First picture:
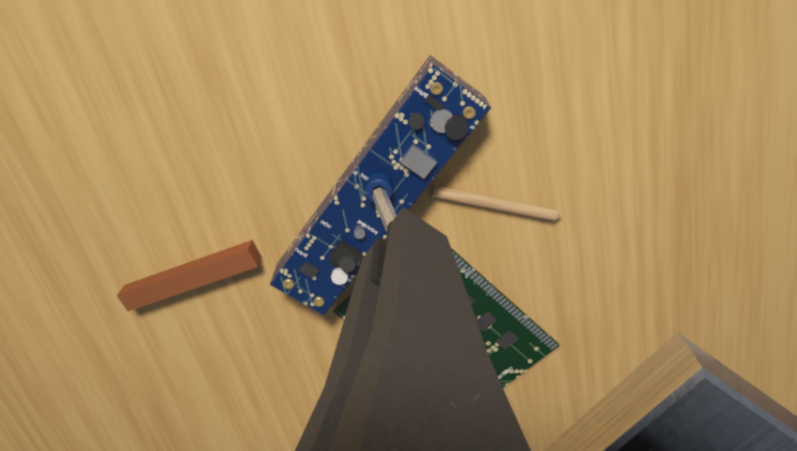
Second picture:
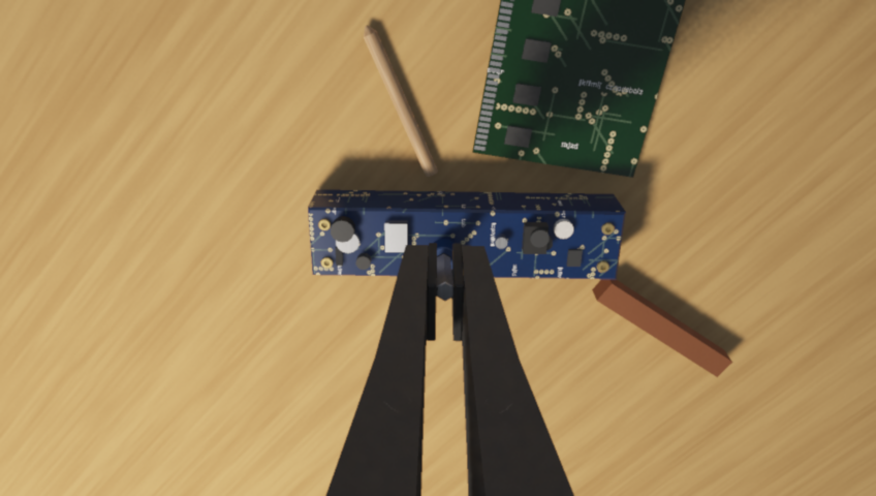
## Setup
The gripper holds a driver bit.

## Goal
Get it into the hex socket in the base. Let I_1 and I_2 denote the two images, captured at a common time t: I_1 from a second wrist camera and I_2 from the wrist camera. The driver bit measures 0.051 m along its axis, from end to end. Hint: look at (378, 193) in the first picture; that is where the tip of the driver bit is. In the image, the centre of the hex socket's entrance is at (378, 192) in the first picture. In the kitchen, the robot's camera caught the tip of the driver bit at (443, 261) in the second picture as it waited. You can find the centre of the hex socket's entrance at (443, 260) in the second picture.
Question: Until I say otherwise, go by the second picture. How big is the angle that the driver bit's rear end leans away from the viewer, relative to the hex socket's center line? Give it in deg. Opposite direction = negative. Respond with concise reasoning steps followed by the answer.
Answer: If it were straight, the driver bit would be seen about 26° from end-on
It's seen about 9° from end-on
Its rear end leans 26 - 9 = 17° toward the viewer, so its leading end points away from the viewer
Answer: -17

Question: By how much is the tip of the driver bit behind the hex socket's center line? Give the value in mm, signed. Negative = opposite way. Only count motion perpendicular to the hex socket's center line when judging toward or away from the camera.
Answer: 0.0

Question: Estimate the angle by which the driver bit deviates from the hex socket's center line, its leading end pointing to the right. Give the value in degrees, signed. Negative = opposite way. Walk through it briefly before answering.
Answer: Leading end at (443, 261)
50 mm back along its center line: (445, 291)
If it were straight, that would be at (444, 346)
The difference has a component of 1.5 px to the right
At about 3.97 px/mm, that's 1.5 / 3.97 = 0.4 mm
Its rear end leans asin(0.4 / 50) = 0° that way
Answer: 0
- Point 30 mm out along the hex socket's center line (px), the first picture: (376, 231)
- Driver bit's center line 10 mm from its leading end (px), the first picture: (385, 209)
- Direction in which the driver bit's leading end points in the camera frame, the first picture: [-0.25, -0.58, 0.78]
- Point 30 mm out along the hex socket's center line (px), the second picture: (443, 306)
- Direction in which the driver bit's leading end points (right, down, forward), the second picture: [0.00, -0.13, 0.99]
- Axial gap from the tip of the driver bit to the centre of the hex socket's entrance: 0.8 mm
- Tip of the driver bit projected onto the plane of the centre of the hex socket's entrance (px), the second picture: (443, 260)
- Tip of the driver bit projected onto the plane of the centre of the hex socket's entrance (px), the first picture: (378, 192)

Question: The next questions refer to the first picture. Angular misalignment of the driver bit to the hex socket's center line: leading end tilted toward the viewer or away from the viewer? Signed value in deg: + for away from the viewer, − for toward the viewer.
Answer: -9

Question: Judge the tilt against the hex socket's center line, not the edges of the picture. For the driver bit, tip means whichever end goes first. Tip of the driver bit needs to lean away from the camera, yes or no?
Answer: Yes
